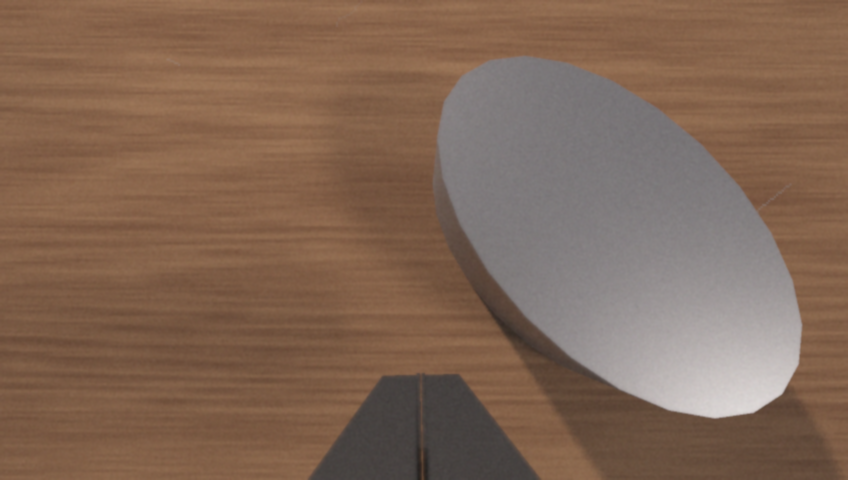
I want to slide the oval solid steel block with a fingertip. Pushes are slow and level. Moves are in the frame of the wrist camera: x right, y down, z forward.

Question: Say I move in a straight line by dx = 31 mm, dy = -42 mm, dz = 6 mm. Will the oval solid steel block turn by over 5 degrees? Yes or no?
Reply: Yes

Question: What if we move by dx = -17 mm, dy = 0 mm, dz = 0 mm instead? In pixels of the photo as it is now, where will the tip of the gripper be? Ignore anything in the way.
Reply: (332, 391)
